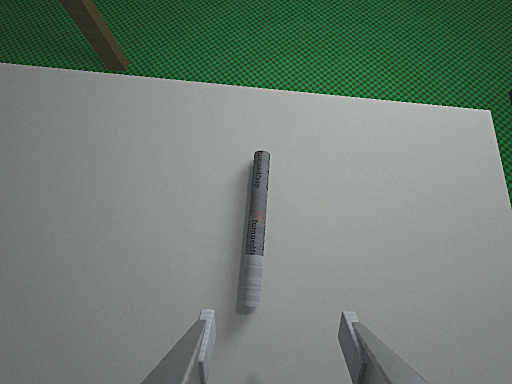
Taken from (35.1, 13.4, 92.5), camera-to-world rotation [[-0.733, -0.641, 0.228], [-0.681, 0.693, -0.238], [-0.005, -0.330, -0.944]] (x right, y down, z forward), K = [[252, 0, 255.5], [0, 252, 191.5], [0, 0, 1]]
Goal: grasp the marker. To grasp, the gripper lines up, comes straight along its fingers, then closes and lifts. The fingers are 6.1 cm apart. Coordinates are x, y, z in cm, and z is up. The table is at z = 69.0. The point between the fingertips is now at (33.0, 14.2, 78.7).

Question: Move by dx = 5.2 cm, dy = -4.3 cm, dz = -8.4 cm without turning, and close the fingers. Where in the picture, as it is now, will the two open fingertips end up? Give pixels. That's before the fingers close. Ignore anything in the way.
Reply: (224, 223) and (292, 224)

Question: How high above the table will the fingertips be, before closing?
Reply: 1.3 cm

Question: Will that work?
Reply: Yes

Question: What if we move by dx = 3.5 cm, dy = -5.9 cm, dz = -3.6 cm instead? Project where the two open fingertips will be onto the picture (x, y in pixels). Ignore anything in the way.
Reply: (248, 209) and (333, 210)

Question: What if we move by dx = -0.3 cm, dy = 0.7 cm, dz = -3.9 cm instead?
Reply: (220, 325) and (317, 327)

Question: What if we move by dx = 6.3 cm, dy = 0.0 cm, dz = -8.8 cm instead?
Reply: (181, 252) and (250, 253)

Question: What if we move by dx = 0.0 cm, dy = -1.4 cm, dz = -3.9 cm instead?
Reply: (240, 295) and (333, 296)
